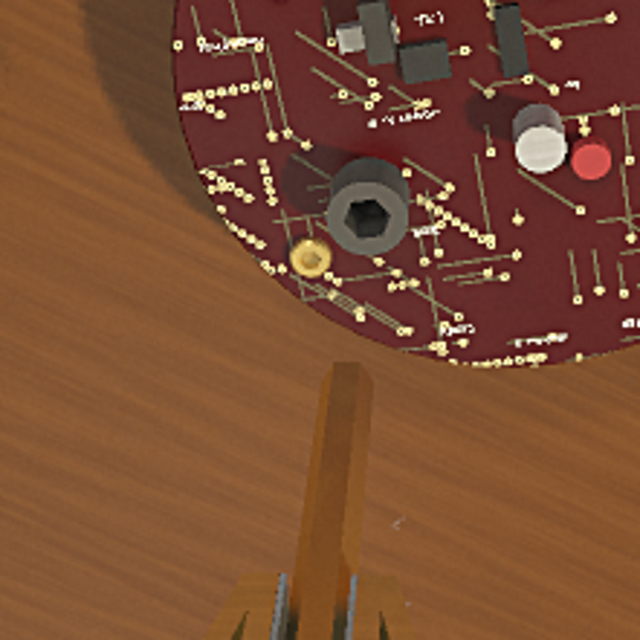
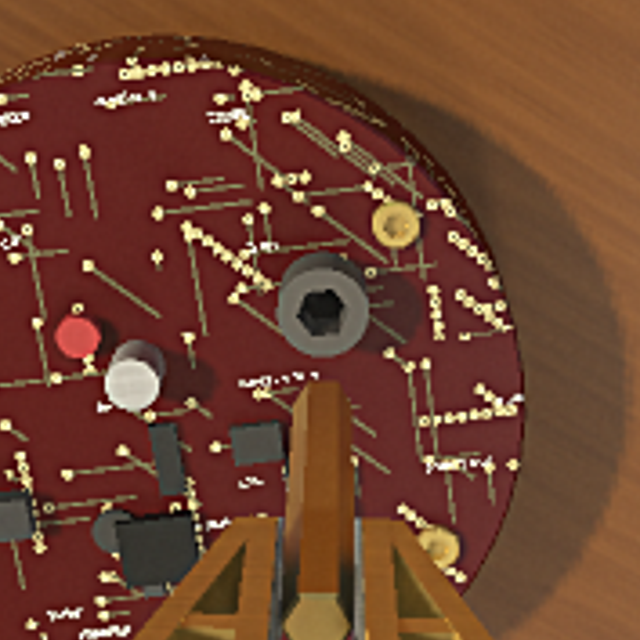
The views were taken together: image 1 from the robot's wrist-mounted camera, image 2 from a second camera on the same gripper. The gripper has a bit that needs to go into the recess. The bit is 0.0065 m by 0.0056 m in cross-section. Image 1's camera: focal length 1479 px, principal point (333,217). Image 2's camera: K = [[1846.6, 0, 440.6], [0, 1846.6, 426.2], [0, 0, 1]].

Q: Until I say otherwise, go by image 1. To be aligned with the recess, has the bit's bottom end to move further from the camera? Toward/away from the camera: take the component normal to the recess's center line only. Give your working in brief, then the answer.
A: Image 1: tip at (347,380), recess at (367,219)
Image 2: tip at (323,404), recess at (322,313)
Let g be the gap along the axis, d the offset away from image 1's camera, and s the offset to the right in image 1
s ≈ -0.1 mm
In image 1 it looks 19.9 mm out along the axis: 0.44 g + 0.9 d = 19.9
In image 2 it looks 10.0 mm out along the axis: 0.29 g - 0.95 d - 0.12 s = 10.0
Solving: g = 41.1 mm, d = 2.0 mm
=> No
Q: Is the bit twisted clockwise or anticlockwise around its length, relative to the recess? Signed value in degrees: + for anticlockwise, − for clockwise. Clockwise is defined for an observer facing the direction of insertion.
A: -9
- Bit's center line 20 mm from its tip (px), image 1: (336,477)
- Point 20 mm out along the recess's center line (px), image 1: (359,284)
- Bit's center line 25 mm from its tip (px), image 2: (320,490)
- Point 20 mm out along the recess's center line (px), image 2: (321,360)
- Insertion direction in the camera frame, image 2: [-0.05, -0.35, 0.94]
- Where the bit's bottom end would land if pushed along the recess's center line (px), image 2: (325,299)
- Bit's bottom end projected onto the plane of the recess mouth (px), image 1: (365,230)
